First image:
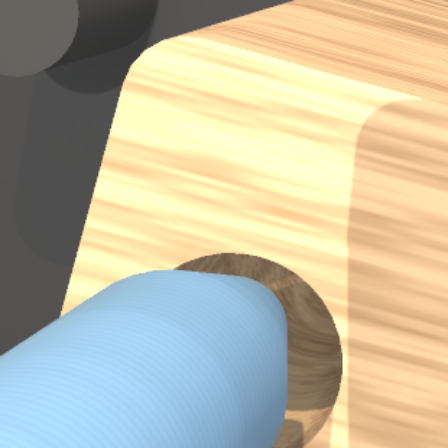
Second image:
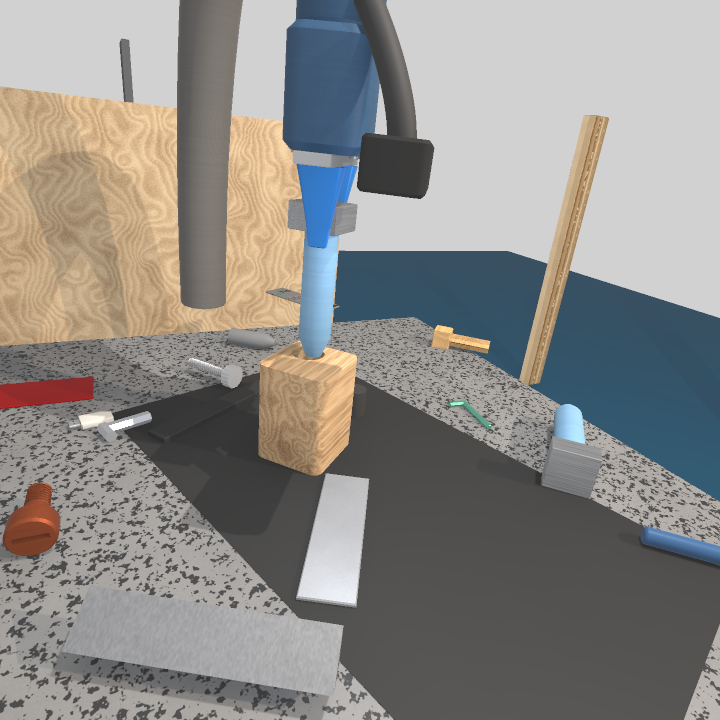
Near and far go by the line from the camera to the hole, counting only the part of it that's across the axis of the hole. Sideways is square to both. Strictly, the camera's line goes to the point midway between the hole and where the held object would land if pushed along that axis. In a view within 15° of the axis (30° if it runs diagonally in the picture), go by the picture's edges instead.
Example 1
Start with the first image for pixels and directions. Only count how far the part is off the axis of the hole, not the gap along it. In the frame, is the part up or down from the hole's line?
It's up from the line in the frame.

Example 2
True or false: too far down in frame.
False

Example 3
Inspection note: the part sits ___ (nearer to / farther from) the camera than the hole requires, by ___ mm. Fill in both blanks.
Nearer to, 2.7 mm
